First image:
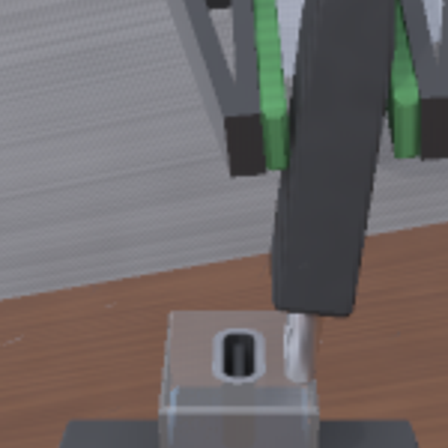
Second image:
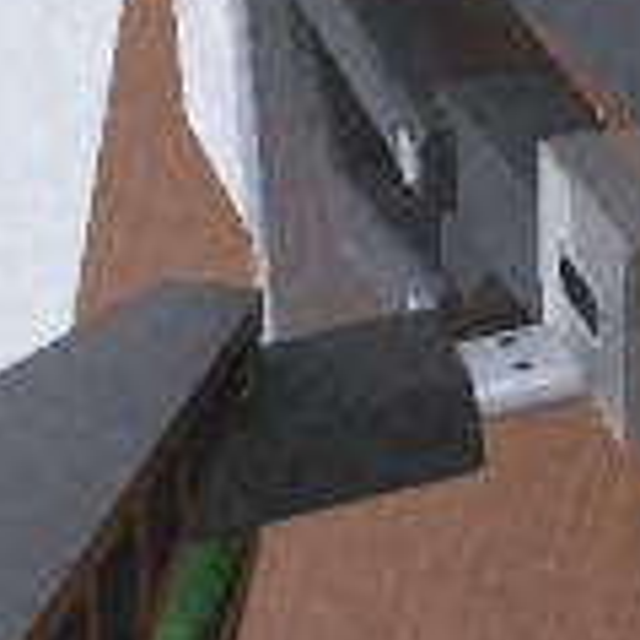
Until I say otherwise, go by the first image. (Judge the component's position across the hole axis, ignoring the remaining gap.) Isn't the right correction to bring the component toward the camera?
No
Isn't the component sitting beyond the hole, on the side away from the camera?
No
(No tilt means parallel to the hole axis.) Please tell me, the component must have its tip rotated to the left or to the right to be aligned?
To the right.
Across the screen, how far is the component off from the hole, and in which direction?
5.2 mm to the right
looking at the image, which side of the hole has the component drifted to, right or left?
right
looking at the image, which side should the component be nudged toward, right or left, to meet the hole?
left
